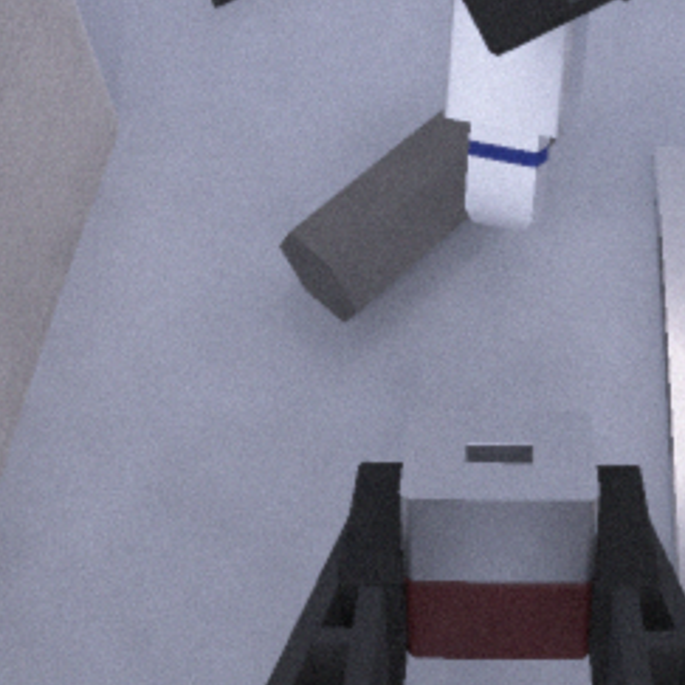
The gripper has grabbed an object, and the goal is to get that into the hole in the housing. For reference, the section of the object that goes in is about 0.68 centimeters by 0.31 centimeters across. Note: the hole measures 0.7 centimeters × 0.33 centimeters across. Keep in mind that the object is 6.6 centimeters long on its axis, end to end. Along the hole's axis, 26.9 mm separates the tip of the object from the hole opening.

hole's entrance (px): [499, 452]
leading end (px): [502, 223]
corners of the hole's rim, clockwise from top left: [467, 443], [532, 444], [533, 462], [466, 461]
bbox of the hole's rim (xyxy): [466, 443, 533, 462]
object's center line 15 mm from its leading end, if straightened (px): [505, 73]
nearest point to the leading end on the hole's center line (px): [502, 223]
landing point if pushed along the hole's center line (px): [500, 452]
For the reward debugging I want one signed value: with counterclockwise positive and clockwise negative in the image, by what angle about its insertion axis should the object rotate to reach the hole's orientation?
22°
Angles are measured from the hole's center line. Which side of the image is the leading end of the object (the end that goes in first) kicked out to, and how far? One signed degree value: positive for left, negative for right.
4°
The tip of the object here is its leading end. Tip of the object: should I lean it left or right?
Right.
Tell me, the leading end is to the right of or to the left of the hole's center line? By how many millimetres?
0.0 mm
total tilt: 6°
